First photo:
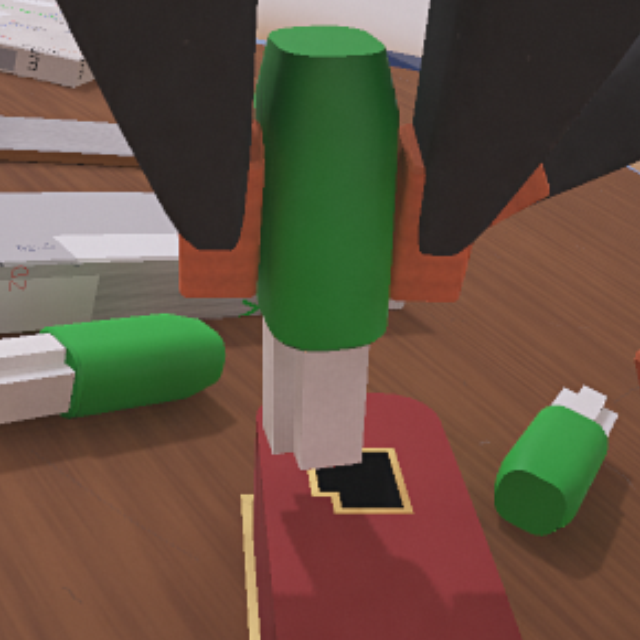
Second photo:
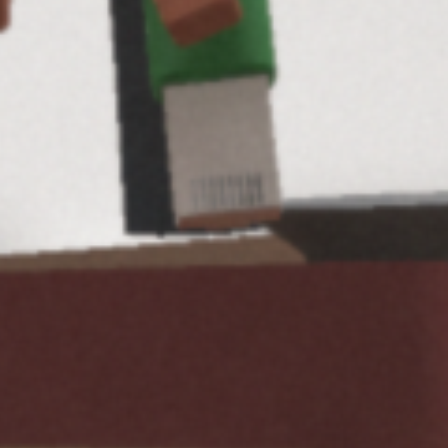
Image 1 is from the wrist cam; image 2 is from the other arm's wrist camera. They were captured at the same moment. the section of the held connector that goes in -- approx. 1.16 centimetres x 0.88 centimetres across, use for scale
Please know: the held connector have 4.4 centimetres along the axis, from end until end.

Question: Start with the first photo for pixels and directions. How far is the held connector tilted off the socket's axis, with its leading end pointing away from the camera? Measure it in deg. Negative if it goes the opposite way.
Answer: 5.9

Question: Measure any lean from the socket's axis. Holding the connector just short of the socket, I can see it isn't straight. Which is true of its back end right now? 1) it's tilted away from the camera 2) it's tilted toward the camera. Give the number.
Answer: 2

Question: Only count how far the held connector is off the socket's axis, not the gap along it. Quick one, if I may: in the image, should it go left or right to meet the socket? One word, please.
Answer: right

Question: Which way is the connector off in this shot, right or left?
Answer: It's off to the left.

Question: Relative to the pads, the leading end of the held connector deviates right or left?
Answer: Right

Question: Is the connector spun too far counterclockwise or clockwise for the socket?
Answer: Counterclockwise

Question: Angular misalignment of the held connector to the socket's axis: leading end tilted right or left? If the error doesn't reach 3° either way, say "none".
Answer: none

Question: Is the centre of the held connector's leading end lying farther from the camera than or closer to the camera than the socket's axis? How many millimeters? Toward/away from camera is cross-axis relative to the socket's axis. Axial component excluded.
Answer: 4 mm closer

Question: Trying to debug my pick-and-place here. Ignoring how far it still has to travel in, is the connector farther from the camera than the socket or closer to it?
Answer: Closer
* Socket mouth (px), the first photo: (365, 479)
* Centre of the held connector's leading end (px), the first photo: (317, 436)
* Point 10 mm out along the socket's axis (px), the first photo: (373, 403)
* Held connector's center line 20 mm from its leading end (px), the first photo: (322, 272)
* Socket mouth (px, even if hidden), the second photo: (244, 277)
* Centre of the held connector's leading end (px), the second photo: (228, 218)
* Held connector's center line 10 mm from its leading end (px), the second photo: (219, 131)
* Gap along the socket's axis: 7 mm
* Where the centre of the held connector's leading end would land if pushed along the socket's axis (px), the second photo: (229, 284)
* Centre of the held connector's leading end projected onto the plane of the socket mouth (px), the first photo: (313, 491)

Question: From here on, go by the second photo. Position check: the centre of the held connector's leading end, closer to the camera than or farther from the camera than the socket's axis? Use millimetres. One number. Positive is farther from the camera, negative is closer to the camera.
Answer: 7

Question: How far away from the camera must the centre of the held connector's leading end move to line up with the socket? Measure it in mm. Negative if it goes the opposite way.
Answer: -7

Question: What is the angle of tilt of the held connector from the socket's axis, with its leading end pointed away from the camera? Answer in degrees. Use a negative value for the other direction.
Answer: -3.2

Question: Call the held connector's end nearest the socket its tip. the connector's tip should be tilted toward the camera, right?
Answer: no
